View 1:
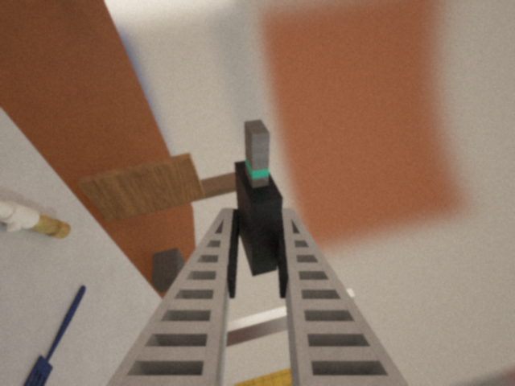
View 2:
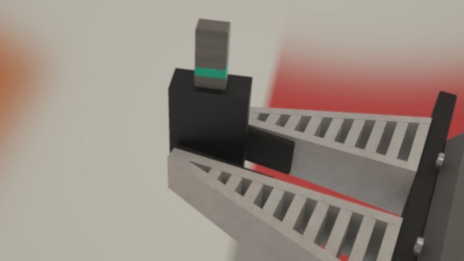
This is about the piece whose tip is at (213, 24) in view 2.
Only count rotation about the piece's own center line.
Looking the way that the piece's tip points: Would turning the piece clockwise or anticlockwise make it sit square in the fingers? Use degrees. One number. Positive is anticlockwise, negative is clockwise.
16
